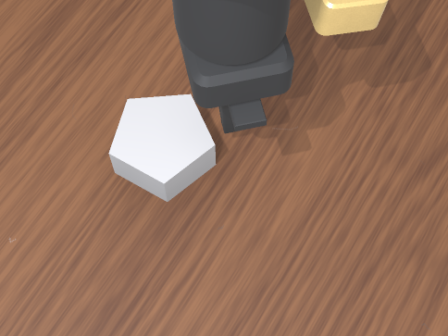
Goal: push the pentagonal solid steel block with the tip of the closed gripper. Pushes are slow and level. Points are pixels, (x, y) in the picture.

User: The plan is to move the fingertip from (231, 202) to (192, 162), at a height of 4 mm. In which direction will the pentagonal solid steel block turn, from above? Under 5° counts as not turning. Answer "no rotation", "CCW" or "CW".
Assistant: CCW
